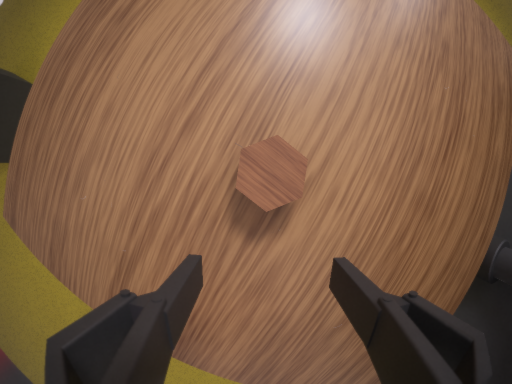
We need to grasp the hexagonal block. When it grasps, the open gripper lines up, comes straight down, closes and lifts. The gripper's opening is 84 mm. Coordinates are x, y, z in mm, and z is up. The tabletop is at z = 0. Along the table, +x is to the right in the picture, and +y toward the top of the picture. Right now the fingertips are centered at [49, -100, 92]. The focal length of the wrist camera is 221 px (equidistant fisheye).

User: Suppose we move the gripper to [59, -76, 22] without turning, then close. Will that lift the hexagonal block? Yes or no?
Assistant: No

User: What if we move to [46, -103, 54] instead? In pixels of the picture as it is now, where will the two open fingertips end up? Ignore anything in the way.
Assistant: [209, 254] and [312, 256]

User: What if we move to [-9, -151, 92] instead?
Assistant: [139, 320] and [244, 334]

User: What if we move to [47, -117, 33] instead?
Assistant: [215, 259] and [306, 261]

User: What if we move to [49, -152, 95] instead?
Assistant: [208, 333] and [322, 334]
